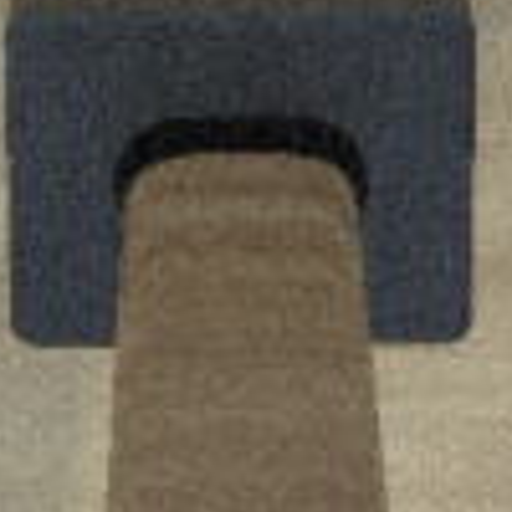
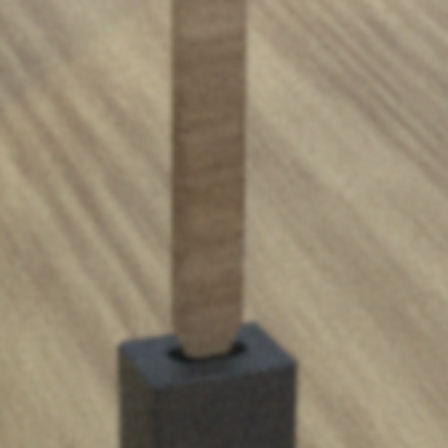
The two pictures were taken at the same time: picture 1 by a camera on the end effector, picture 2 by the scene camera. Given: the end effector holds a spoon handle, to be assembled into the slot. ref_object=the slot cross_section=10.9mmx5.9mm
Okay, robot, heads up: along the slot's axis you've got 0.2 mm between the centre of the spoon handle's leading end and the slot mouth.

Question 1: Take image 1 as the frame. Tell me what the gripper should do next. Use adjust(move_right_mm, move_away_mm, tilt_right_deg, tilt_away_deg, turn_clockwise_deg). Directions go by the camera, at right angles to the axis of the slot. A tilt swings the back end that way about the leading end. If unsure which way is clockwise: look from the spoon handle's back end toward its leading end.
adjust(0.0, -0.1, 0, 0, 0)
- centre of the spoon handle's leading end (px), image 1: (240, 185)
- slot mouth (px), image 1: (240, 183)
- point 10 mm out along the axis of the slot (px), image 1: (241, 253)
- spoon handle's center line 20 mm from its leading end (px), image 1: (243, 332)
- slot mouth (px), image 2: (207, 351)
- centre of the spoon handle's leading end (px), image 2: (207, 350)
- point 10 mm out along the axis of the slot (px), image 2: (207, 279)
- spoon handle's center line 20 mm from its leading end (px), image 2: (208, 204)
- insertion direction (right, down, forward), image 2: [-0.01, 0.96, 0.30]
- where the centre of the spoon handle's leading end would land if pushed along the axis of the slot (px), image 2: (207, 351)
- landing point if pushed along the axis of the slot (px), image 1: (240, 184)
